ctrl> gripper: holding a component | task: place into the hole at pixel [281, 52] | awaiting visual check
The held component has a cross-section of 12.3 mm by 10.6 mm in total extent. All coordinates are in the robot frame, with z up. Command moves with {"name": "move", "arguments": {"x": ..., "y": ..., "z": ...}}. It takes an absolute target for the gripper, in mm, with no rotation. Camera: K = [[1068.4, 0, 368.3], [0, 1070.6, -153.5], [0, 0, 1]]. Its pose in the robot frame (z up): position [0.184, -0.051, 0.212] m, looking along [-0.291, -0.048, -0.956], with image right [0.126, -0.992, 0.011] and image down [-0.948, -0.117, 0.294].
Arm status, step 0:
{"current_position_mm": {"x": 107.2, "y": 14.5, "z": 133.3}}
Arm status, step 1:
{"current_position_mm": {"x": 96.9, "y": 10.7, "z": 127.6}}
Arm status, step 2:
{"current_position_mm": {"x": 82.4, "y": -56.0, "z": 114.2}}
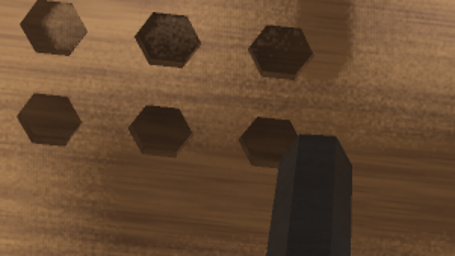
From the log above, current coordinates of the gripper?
{"x": 82.4, "y": -56.0, "z": 114.2}

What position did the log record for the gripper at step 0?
{"x": 107.2, "y": 14.5, "z": 133.3}
